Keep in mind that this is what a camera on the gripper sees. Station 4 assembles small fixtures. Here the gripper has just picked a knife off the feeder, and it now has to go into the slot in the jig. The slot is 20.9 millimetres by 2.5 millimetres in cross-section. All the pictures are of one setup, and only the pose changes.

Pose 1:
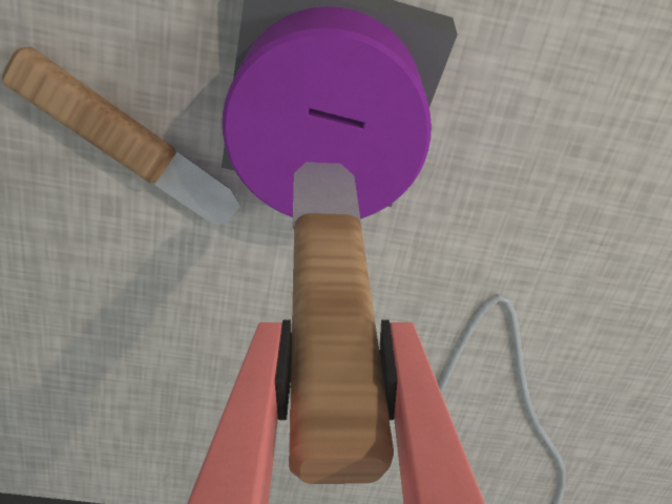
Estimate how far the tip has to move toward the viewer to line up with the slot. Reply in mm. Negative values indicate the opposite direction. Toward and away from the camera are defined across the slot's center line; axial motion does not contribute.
5.5

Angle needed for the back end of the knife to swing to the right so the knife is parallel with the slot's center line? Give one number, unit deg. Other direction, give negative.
-4

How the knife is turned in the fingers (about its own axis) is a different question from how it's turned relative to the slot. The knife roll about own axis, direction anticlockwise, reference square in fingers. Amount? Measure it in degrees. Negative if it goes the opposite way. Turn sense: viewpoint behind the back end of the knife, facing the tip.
-4

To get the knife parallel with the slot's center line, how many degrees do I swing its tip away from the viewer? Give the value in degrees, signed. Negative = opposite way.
2

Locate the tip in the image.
(323, 163)

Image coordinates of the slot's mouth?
(336, 119)

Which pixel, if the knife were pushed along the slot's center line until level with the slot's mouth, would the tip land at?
(326, 132)

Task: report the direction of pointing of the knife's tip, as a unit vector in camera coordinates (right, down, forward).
[-0.05, -0.64, 0.77]

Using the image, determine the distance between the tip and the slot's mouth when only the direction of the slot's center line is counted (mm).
24.4 mm

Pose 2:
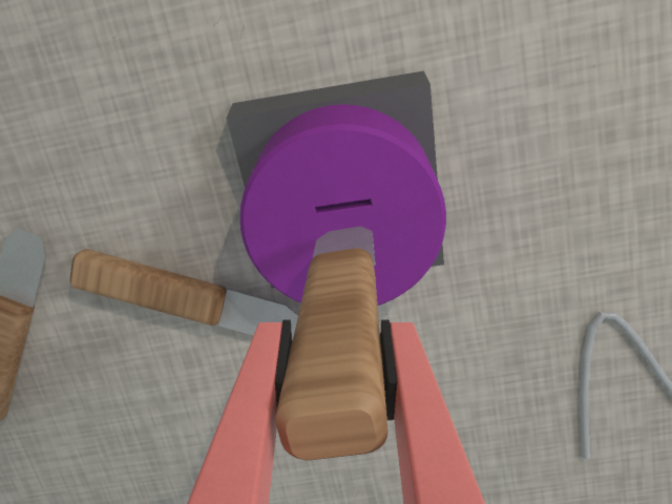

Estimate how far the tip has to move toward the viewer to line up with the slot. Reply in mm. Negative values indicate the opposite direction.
4.7

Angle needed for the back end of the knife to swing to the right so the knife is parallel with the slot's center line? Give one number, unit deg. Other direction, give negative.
1

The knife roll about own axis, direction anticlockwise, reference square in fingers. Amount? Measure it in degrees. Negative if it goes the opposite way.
10

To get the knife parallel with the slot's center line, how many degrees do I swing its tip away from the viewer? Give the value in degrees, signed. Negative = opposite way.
-7

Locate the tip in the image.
(344, 229)

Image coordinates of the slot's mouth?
(343, 206)

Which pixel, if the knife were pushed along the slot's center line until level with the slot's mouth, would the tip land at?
(344, 218)

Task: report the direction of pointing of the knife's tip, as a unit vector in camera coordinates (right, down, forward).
[0.04, -0.36, 0.93]

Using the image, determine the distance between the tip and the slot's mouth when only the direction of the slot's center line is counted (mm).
9.9 mm
